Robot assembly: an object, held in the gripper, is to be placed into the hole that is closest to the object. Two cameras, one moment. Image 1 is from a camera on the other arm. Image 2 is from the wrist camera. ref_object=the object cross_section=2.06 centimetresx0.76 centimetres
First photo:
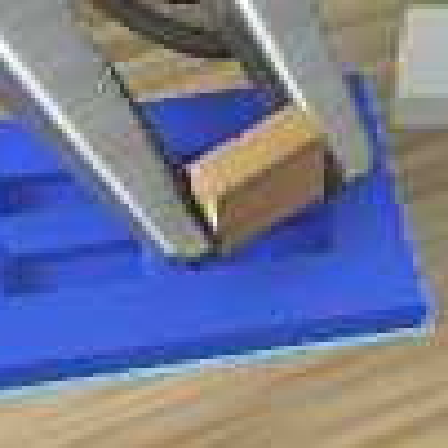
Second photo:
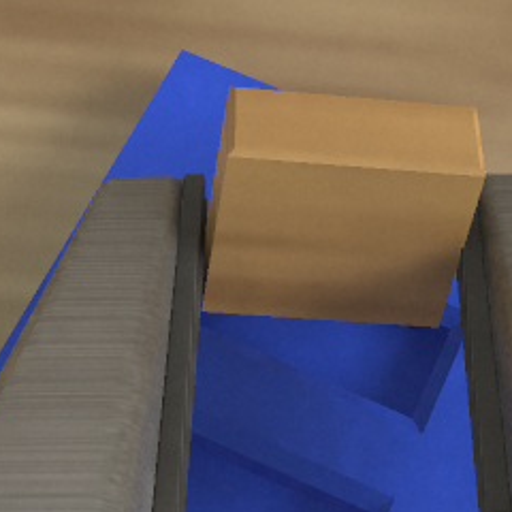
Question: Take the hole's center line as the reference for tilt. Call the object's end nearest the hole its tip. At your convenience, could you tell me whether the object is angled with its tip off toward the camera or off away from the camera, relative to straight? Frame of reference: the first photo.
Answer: Away

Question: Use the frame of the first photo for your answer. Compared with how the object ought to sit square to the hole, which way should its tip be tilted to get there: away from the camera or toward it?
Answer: Toward it

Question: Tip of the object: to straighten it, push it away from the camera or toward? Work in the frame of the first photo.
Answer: Toward

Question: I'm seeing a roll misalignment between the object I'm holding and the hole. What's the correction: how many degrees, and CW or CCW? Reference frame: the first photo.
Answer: 24.7° CW
